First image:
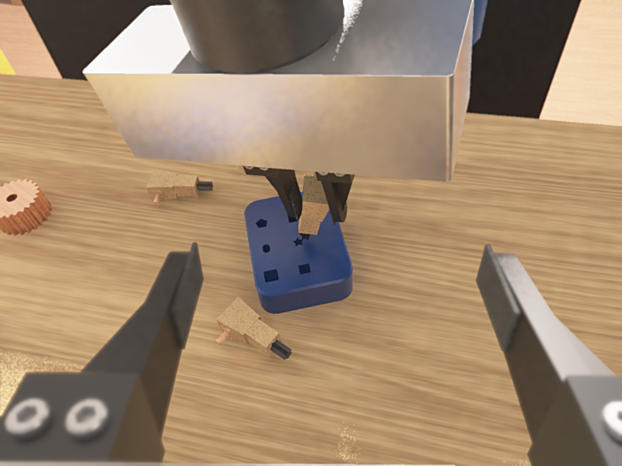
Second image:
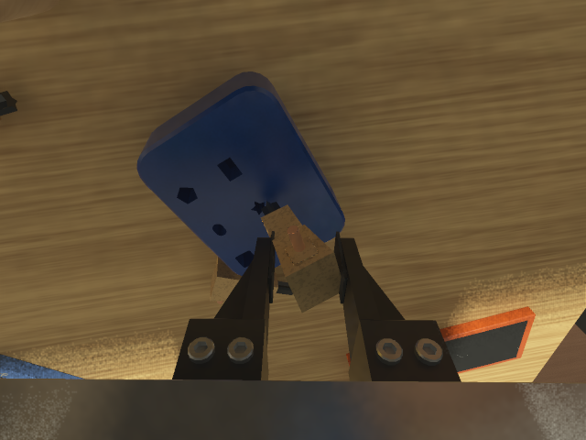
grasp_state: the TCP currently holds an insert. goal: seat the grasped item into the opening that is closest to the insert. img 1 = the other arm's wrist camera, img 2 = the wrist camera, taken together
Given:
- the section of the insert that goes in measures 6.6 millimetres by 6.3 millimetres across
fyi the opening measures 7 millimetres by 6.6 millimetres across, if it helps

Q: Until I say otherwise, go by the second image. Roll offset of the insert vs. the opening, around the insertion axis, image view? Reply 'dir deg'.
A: cw 12
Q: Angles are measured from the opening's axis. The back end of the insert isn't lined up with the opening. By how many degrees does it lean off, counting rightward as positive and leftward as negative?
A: +14°
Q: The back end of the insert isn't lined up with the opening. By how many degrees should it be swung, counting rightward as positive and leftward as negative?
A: -14°
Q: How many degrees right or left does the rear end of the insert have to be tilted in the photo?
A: 14° left.
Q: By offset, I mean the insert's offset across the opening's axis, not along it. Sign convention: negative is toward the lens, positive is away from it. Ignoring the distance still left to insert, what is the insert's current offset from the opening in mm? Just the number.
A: -2.2
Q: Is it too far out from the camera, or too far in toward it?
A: Too far in toward the camera, 2.2 mm.
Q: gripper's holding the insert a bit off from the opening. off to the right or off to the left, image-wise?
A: to the right
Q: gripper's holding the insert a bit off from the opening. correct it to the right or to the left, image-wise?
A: to the left
